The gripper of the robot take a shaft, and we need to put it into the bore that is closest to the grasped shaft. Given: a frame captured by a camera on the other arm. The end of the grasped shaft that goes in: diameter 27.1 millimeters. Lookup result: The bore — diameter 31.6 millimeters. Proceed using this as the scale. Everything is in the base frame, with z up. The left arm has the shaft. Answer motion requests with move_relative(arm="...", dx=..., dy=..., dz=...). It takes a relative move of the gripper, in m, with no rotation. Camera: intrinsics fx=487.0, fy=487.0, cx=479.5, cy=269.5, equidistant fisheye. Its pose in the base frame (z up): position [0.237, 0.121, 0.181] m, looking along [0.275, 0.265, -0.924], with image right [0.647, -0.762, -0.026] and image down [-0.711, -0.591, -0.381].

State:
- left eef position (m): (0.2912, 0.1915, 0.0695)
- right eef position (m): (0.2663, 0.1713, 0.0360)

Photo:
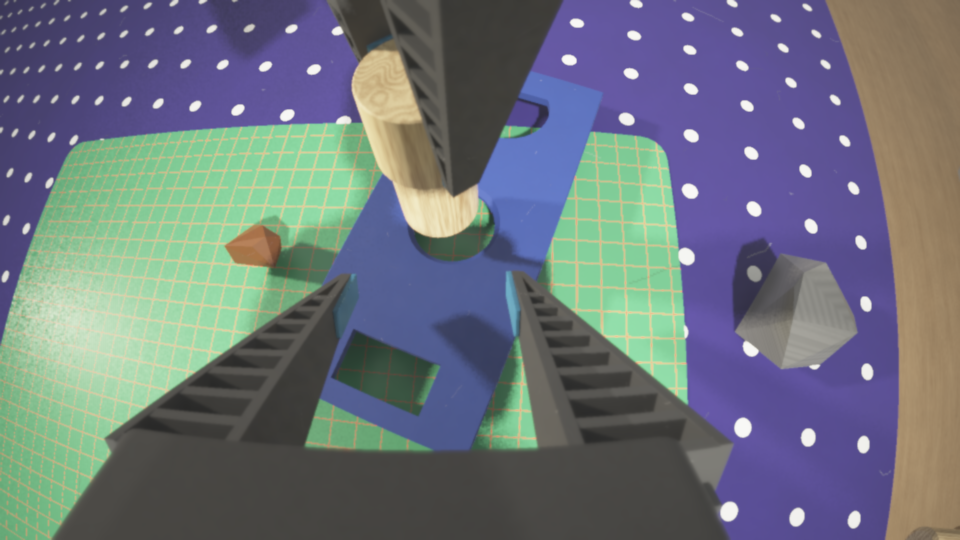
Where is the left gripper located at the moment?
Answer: (0.2912, 0.1915, 0.0695)
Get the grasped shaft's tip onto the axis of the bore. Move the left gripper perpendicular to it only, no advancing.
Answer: move_relative(arm="left", dx=0.0022, dy=-0.0029, dz=0.0000)
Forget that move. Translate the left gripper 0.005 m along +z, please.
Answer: move_relative(arm="left", dx=0.0000, dy=0.0000, dz=0.0050)
